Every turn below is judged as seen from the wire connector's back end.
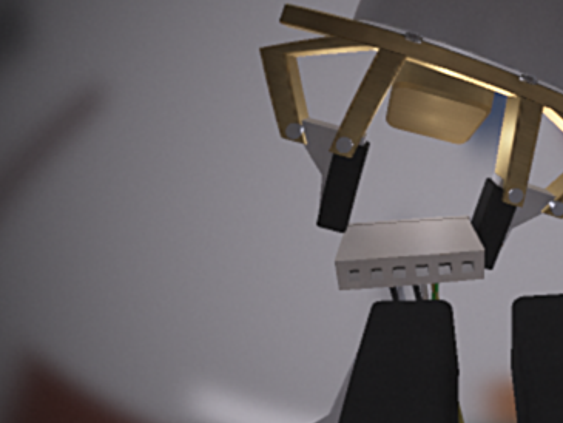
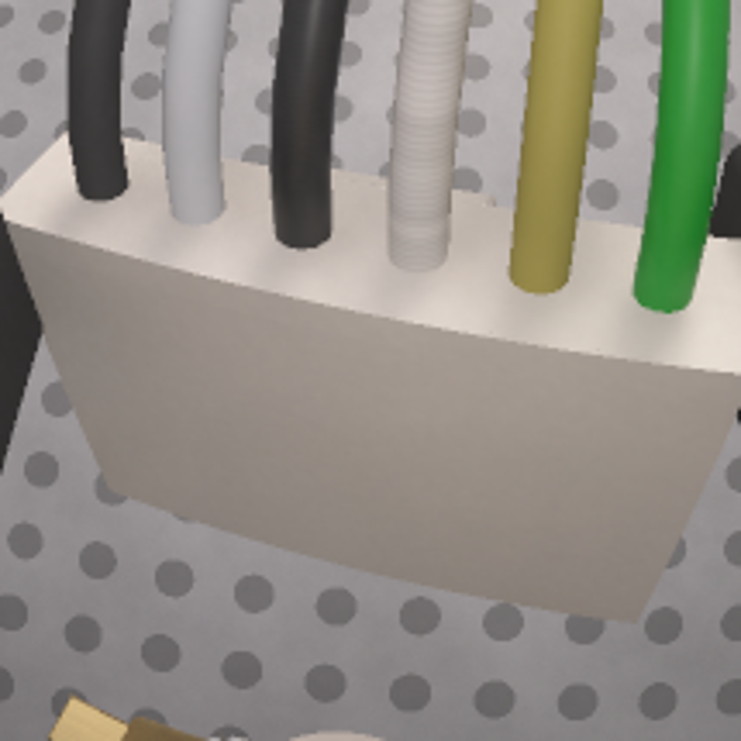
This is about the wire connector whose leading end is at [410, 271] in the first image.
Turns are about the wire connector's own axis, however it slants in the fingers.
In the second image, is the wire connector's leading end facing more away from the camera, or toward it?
Away

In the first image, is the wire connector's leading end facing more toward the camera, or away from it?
Toward

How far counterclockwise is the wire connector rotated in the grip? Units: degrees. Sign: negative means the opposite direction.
-19.6

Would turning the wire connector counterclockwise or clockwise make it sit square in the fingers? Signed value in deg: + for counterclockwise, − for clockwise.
19.6
